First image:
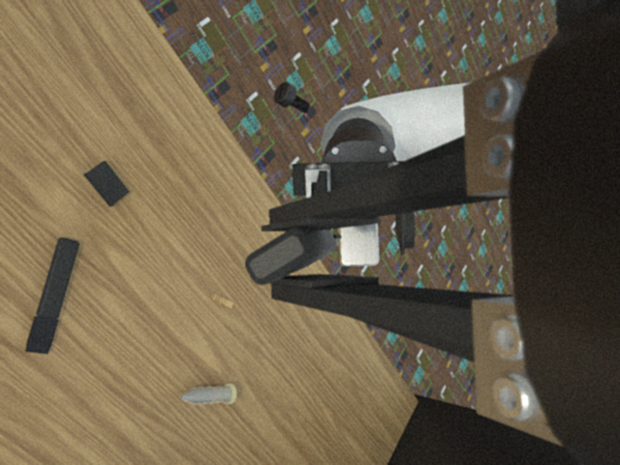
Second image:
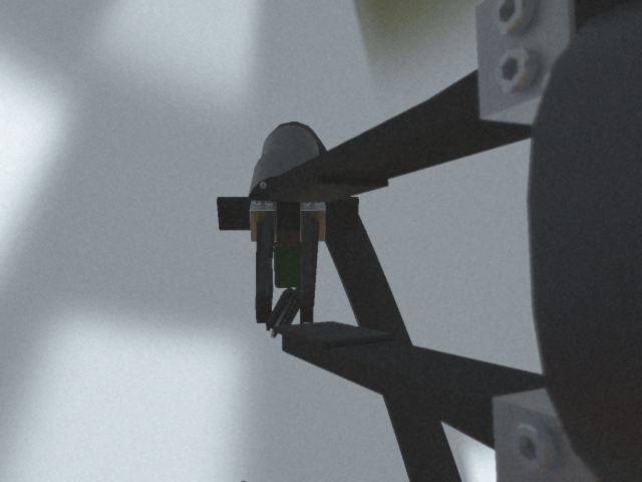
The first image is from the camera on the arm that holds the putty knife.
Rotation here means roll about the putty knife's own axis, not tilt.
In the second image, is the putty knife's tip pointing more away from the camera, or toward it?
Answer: toward

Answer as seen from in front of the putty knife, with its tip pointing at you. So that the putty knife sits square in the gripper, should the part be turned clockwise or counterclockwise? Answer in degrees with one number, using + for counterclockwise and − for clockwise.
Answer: +29

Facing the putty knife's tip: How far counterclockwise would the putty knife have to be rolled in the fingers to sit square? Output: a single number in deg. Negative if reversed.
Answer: +29
